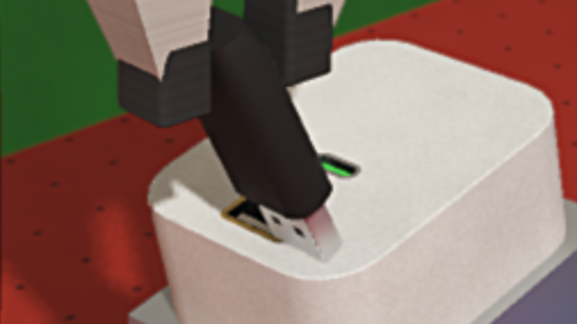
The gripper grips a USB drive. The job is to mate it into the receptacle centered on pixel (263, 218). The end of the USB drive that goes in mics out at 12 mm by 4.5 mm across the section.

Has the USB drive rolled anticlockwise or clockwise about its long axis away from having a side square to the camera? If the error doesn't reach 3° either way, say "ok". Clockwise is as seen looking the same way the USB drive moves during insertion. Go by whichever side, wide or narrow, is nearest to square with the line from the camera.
Anticlockwise
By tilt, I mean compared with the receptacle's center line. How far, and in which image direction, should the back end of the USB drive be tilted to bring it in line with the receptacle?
11.1° to the right
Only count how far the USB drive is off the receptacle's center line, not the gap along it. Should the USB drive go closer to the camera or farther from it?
Farther
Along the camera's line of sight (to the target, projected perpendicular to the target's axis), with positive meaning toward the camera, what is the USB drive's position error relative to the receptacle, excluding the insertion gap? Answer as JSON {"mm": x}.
{"mm": 9.2}
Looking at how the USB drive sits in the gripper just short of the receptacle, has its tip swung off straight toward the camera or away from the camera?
Its tip has swung 8.5° away from the camera.
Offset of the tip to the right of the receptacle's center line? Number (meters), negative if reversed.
+0.0064
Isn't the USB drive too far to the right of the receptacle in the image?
Yes
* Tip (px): [309, 240]
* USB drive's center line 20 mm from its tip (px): [266, 153]
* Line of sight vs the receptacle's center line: 55.0°
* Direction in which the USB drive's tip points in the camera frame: [0.33, 0.72, 0.61]
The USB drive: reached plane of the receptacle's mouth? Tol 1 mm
Yes
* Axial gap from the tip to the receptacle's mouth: 0.0007 m
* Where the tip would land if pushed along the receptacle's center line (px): [309, 243]
